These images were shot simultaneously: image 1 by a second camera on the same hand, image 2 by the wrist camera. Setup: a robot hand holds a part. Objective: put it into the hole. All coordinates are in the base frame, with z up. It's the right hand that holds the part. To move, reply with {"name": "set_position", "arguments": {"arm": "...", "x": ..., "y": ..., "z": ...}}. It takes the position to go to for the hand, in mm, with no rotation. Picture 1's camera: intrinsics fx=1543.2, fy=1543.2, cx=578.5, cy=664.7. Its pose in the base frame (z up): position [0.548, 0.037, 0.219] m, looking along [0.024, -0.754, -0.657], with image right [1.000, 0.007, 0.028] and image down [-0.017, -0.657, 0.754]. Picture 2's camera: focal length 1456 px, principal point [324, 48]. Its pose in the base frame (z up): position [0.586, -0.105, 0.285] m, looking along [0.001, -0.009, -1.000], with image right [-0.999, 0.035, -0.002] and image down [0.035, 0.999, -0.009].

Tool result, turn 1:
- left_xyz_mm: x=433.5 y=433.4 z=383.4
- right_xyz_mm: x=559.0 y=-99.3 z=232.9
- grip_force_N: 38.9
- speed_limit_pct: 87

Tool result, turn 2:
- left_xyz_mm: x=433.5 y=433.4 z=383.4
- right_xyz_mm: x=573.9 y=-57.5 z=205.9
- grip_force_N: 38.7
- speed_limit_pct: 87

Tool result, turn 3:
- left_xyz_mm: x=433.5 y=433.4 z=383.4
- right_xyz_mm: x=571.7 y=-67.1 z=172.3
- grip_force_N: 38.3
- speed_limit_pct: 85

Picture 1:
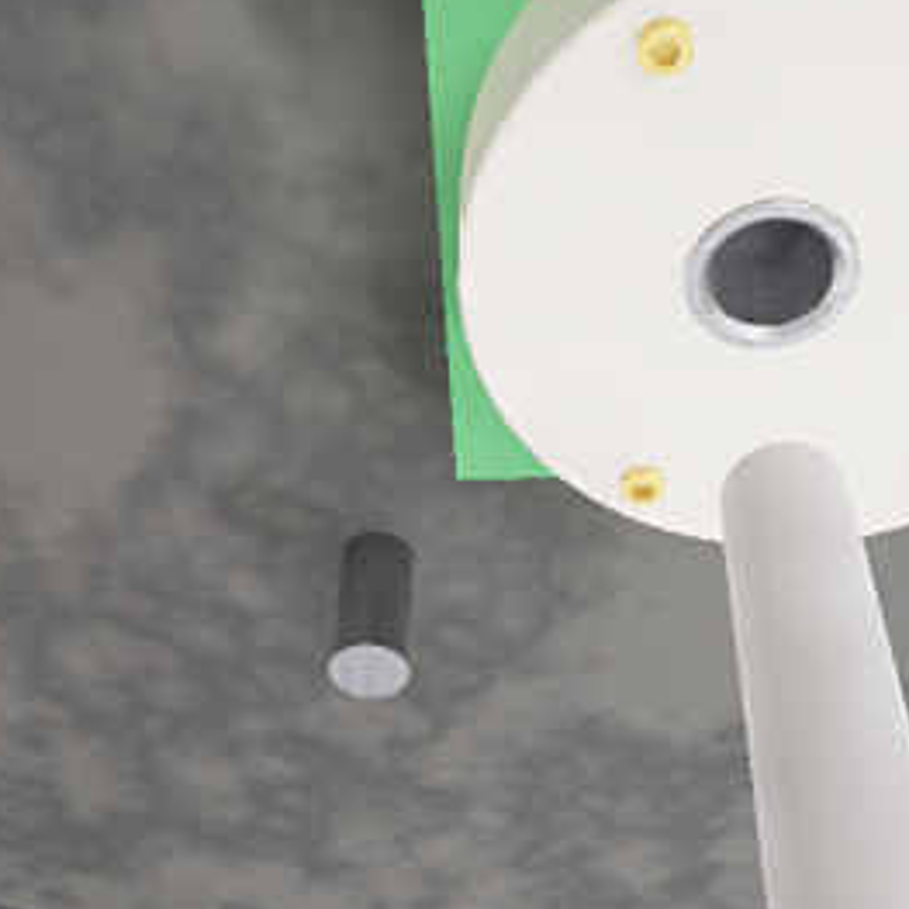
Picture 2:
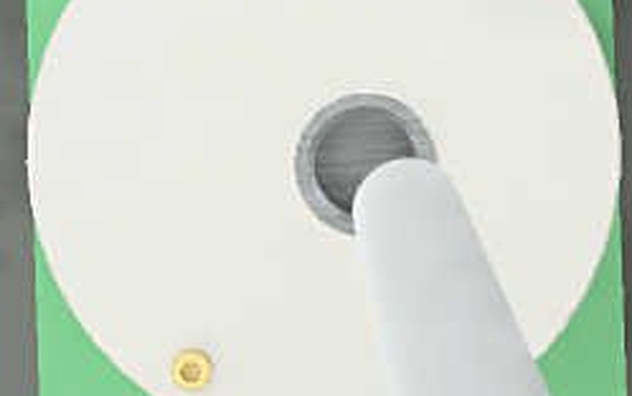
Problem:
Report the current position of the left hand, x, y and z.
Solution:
x=433.5 y=433.4 z=383.4

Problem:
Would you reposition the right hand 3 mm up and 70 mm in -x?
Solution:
{"name": "set_position", "arguments": {"arm": "right", "x": 501.7, "y": -67.1, "z": 175.3}}

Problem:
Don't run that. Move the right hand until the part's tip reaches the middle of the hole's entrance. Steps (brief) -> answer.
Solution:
Now at x=571.7 y=-67.1 z=172.3
Move by x=4.2 y=-2.9 z=-46.7
x: 571.7 + 4.2 = 575.9
y: -67.1 - 2.9 = -70.0
z: 172.3 - 46.7 = 125.6
=> {"name": "set_position", "arguments": {"arm": "right", "x": 575.9, "y": -70.0, "z": 125.6}}

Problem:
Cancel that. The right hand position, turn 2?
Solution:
x=573.9 y=-57.5 z=205.9
